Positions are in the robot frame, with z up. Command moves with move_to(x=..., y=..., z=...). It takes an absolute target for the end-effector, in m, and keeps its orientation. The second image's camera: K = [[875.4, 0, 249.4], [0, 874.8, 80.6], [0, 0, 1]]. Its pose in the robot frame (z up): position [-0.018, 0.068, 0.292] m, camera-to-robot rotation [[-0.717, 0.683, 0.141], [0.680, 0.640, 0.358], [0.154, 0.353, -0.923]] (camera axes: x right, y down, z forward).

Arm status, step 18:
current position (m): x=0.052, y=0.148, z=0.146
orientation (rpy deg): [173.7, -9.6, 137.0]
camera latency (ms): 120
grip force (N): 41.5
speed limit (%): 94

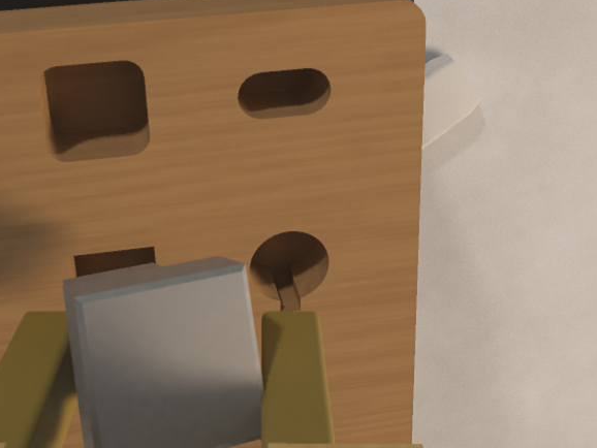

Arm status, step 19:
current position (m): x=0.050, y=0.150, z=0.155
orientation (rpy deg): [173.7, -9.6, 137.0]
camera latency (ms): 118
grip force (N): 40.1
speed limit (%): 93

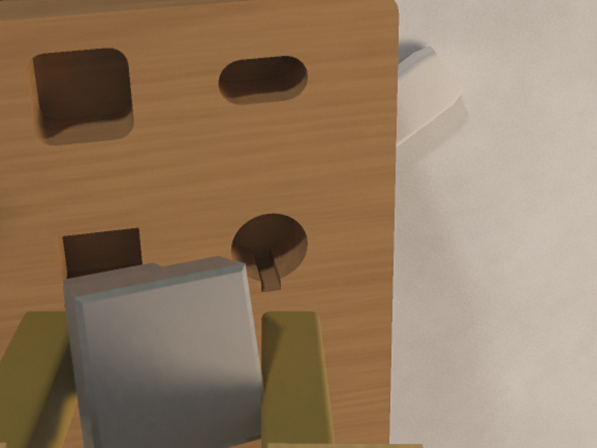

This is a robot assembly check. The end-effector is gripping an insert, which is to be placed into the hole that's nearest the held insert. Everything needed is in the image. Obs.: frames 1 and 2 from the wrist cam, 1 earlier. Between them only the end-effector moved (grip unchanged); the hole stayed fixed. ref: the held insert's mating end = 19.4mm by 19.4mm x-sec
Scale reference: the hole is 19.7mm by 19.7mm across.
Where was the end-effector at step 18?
x=0.052, y=0.148, z=0.146
